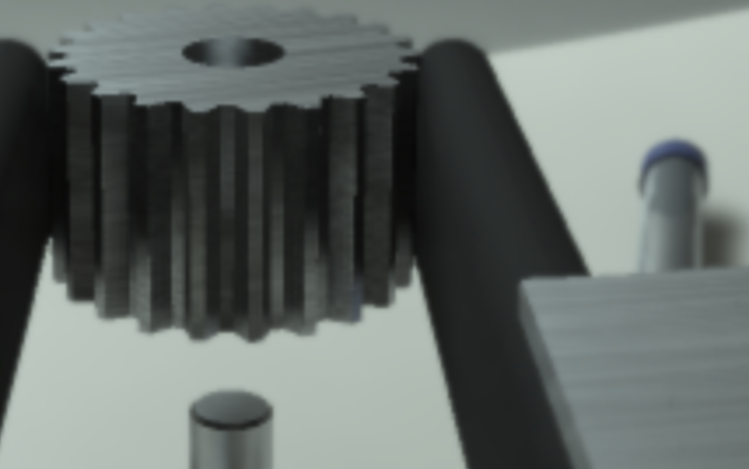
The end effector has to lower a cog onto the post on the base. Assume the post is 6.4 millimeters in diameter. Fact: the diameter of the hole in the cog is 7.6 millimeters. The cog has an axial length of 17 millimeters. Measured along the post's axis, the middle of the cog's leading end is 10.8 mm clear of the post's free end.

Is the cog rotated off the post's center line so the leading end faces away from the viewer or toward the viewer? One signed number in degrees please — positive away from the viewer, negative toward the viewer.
0

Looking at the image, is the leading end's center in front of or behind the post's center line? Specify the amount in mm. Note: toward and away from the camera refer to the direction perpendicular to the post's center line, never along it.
behind, 3.1 mm

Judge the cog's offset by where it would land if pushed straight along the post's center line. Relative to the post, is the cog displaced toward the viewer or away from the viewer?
Away from the viewer
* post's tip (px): x=231, y=406
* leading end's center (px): x=233, y=264
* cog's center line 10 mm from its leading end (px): x=233, y=142
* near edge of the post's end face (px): x=231, y=423
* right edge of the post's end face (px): x=268, y=406
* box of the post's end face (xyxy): [194, 390, 267, 423]
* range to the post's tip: 14.1 cm
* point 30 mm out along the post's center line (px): x=231, y=36
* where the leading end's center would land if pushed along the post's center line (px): x=233, y=387
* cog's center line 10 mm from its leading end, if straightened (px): x=233, y=142
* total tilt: 0°
